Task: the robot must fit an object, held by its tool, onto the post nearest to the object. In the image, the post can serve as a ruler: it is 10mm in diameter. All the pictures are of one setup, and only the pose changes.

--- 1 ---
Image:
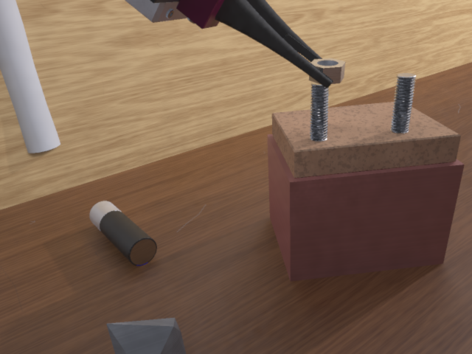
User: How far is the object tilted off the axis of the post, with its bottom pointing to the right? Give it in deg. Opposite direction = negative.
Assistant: -2
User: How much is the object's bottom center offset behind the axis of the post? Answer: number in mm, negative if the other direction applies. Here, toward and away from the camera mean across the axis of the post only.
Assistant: -3.9
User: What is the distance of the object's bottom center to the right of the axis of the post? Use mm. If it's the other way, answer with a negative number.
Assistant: 3.1
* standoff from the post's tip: 2.6 mm

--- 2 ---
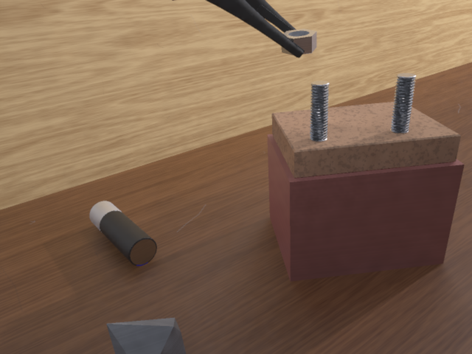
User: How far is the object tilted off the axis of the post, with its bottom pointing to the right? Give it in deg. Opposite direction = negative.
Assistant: 1
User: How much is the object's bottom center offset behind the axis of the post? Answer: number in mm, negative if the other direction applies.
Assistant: 2.3
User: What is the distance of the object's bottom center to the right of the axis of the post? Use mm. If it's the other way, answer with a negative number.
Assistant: -11.1
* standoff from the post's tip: 16.6 mm

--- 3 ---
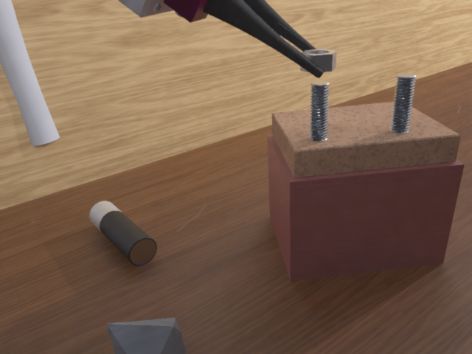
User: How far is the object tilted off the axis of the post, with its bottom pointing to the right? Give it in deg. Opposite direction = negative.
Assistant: 0
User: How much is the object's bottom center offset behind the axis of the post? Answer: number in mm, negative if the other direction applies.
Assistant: -4.9
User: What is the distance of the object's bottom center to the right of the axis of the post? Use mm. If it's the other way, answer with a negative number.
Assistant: -1.2
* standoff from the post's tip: 8.1 mm

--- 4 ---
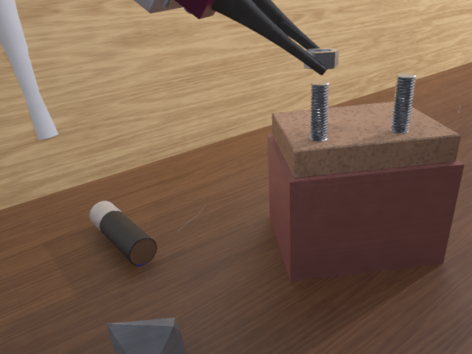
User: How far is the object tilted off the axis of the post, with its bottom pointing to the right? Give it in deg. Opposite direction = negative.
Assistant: 0
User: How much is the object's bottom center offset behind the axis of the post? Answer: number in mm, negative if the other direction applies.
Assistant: 3.0
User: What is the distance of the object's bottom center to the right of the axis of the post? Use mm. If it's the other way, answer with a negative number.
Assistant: 0.3
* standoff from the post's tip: 7.5 mm

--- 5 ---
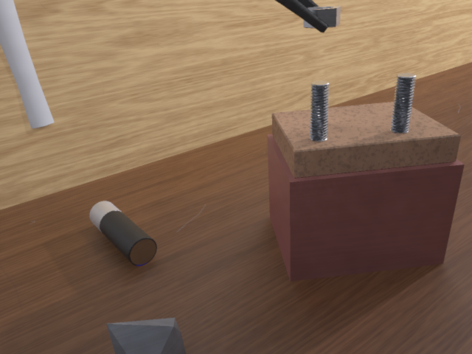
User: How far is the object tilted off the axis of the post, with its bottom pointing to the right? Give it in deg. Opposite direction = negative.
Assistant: 0
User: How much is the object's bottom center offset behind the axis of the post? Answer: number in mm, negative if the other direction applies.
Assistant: 0.0
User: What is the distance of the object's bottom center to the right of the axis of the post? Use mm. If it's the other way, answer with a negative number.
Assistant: 0.0
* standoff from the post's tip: 28.1 mm

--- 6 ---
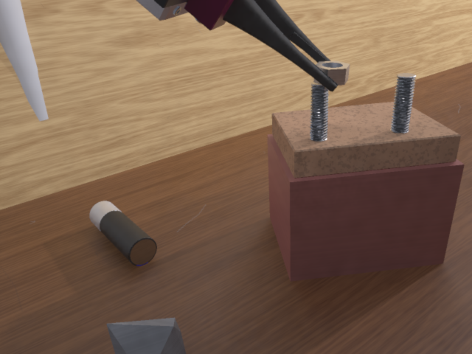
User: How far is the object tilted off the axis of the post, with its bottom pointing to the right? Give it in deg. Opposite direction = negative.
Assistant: -3
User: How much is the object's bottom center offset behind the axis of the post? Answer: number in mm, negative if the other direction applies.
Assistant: -0.7
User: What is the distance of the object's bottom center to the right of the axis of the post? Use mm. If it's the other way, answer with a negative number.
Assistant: 5.5
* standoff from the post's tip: 0.8 mm

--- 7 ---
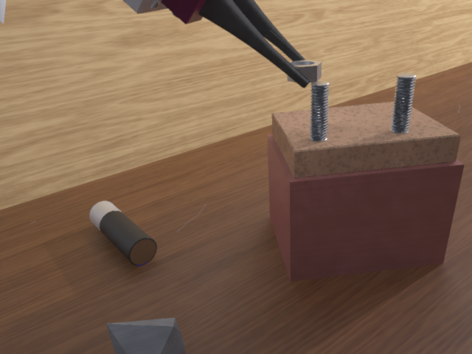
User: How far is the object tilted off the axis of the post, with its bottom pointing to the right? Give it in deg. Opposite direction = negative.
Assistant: 0
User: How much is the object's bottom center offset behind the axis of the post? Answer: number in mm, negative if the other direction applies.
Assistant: 1.8
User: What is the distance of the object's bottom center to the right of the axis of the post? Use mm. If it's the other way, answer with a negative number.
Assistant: -8.3
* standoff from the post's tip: 1.5 mm

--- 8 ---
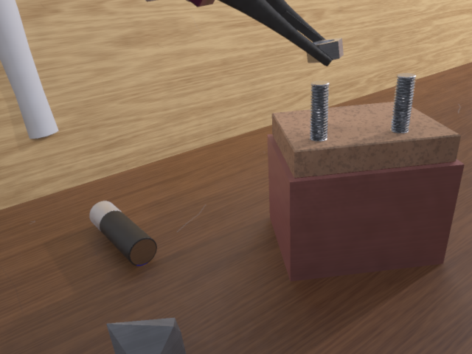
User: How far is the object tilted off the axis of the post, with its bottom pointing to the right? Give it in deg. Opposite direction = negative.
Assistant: 8
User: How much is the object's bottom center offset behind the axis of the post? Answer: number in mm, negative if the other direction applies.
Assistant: -4.2
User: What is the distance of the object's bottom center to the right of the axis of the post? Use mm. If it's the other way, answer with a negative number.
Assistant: 2.5
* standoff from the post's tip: 12.8 mm
